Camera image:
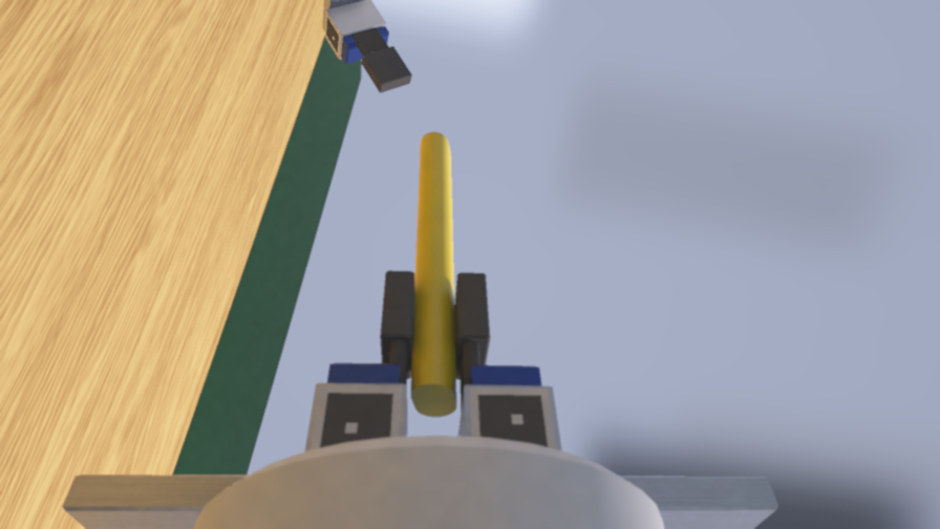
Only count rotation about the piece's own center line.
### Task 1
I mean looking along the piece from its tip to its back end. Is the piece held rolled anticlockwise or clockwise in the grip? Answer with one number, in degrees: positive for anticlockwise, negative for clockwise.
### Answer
-12
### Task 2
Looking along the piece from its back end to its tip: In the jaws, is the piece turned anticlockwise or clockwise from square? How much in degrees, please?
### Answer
12° anticlockwise
